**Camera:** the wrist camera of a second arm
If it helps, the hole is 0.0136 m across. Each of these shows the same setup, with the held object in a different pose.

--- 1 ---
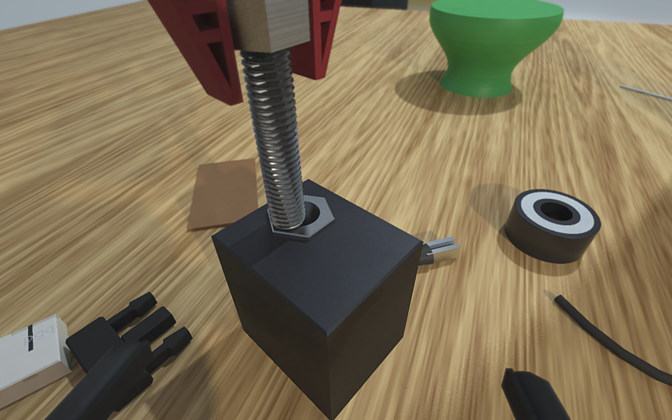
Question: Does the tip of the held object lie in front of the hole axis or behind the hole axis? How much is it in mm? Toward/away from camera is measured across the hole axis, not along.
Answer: in front, 2.8 mm

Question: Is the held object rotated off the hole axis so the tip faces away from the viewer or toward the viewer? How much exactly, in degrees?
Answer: away, 3°

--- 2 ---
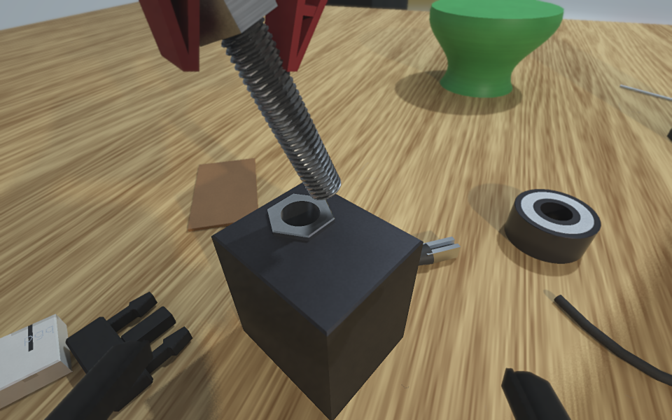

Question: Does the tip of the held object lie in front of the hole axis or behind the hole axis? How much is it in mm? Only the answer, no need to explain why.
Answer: behind, 3.5 mm

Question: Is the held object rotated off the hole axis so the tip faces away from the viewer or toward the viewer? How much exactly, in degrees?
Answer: away, 6°

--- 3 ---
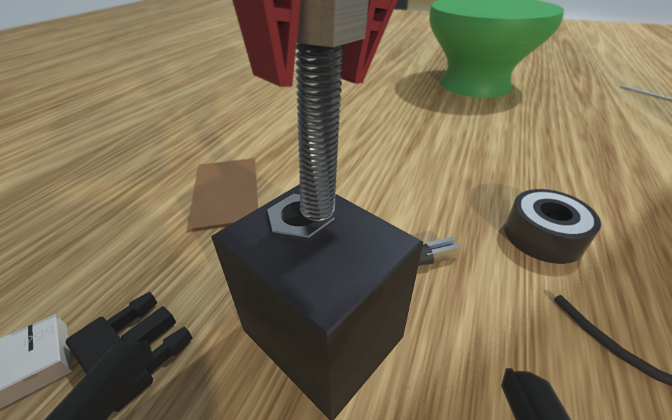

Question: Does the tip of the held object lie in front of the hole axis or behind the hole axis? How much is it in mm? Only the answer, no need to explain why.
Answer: behind, 0.1 mm

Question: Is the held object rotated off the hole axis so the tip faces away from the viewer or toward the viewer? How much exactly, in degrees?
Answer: away, 2°

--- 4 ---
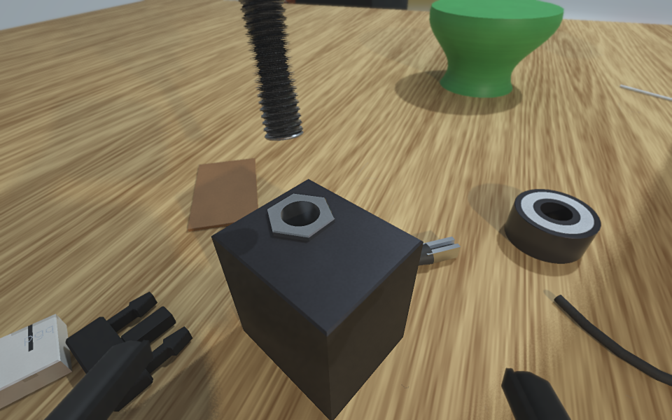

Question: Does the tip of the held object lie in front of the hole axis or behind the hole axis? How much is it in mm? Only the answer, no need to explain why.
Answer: behind, 3.9 mm

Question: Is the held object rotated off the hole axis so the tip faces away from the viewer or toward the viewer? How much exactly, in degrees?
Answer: toward, 16°

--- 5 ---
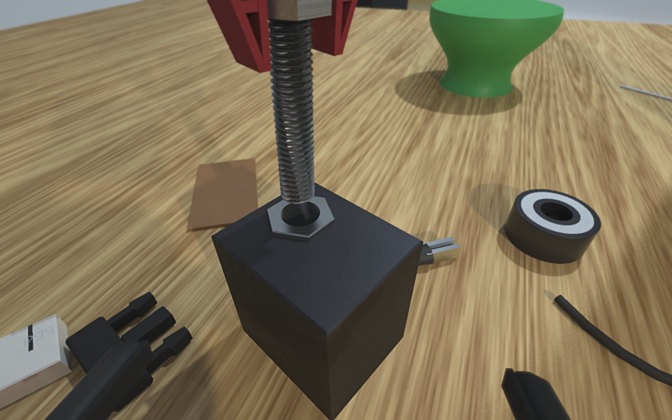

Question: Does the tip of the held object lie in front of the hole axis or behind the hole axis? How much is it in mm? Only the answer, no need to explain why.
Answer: behind, 5.7 mm

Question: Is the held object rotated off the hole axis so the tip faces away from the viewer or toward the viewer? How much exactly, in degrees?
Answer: 0°

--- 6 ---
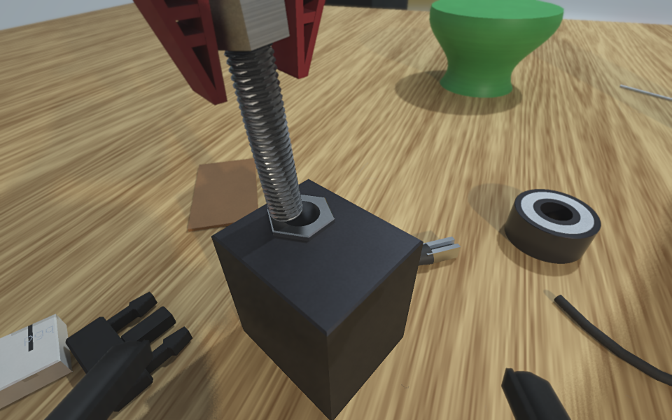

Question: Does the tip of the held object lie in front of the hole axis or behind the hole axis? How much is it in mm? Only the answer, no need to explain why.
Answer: behind, 1.6 mm

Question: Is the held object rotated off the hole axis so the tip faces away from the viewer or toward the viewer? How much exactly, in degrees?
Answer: away, 3°

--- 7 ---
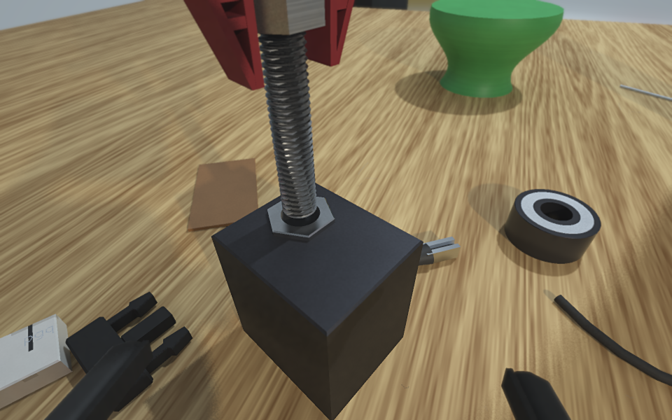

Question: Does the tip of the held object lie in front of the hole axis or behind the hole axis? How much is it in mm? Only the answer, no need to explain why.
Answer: 0.0 mm

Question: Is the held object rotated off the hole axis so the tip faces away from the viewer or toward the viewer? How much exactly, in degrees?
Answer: 0°

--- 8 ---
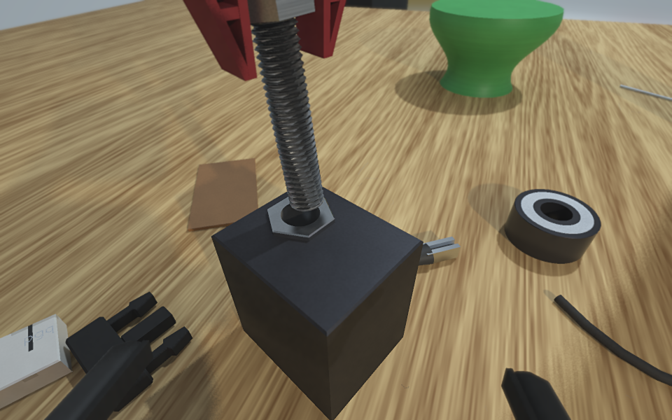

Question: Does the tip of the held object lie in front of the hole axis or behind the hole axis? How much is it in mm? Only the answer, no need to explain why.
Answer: behind, 1.1 mm

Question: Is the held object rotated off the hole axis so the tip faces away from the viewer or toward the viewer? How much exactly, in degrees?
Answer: toward, 3°
